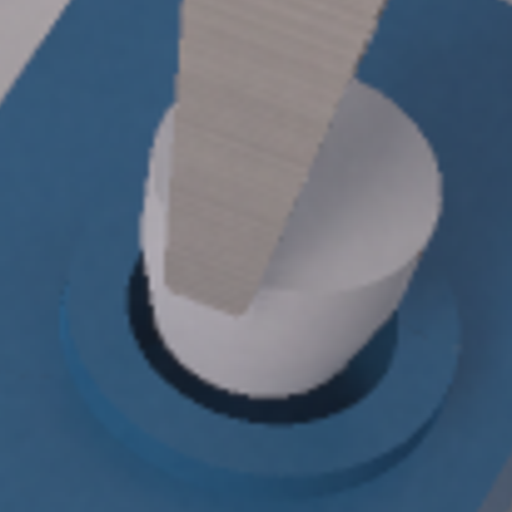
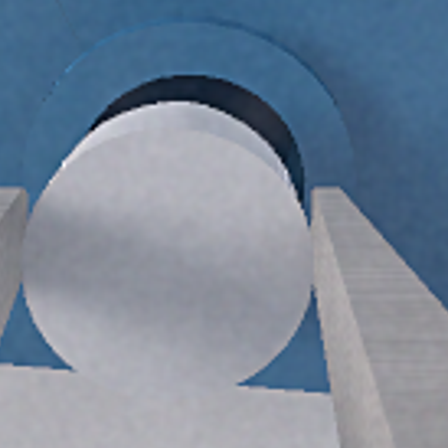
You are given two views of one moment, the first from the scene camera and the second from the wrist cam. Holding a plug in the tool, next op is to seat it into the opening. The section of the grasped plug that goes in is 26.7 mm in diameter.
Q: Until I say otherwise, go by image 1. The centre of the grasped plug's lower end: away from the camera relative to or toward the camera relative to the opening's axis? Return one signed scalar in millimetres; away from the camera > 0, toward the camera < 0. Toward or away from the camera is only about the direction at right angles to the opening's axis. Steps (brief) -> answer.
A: Image 1: leading end at (256, 312), opening at (262, 313)
Image 2: leading end at (179, 186), opening at (190, 186)
Let g be the gap along the axis, d the offset away from image 1's camera, and s the offset to the right in image 1
s ≈ -0.6 mm
In image 1 it looks -0.1 mm out along the axis: 0.6 g + 0.8 d = -0.1
In image 2 it looks -1.3 mm across the axis (right is positive): 0.98 d + 0.2 s = -1.3
Solving: g = 1.4 mm, d = -1.2 mm
So: -1.2
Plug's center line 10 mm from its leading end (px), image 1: (273, 254)
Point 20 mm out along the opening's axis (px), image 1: (296, 196)
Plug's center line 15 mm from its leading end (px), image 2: (172, 235)
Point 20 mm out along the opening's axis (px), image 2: (183, 253)
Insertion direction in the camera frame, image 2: [-0.05, -0.22, 0.97]
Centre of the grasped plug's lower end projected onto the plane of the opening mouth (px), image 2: (179, 182)
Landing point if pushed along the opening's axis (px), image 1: (253, 320)
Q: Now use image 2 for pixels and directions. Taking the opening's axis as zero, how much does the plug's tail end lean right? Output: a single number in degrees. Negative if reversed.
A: 0
